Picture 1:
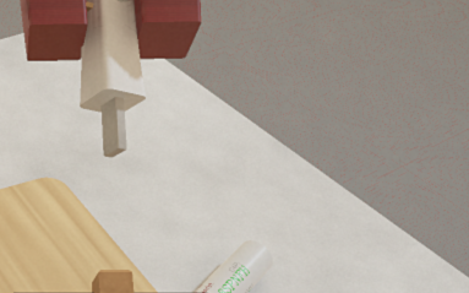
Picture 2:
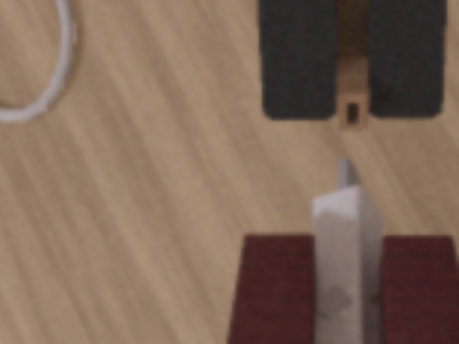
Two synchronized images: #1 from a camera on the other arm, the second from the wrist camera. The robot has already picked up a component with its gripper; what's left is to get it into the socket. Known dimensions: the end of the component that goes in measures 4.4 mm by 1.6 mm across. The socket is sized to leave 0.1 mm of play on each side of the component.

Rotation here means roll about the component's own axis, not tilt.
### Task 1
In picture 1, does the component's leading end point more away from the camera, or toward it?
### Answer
Toward
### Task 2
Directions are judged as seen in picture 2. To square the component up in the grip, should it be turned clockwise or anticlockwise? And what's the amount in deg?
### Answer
27 degrees clockwise
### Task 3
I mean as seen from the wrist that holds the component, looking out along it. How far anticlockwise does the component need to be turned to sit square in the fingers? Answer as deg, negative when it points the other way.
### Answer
-27
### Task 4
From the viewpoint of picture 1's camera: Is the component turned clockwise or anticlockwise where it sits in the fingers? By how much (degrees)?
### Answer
27 degrees clockwise
